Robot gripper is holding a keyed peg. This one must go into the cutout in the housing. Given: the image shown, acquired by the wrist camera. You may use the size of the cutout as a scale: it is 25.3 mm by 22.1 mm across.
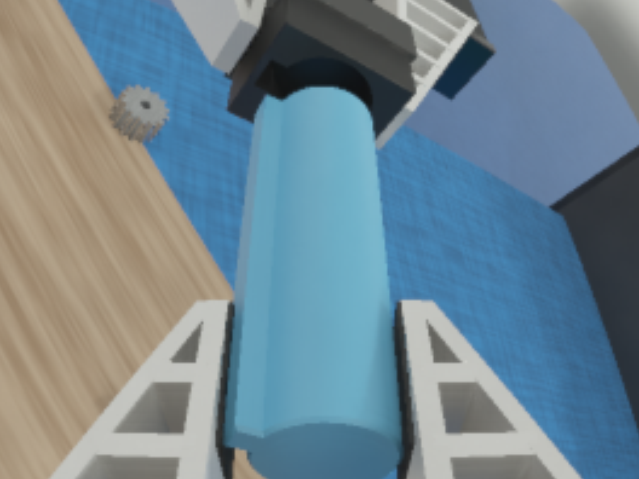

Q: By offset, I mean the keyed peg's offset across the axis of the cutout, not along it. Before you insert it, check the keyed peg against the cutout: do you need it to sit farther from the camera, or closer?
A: Farther
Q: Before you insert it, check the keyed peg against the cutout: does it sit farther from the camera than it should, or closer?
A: Closer
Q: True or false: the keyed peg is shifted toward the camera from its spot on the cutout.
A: True
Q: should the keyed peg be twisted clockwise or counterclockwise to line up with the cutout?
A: clockwise
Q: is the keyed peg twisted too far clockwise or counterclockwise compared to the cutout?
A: counterclockwise
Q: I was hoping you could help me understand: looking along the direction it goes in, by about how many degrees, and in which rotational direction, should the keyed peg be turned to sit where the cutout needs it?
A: 5.6° clockwise
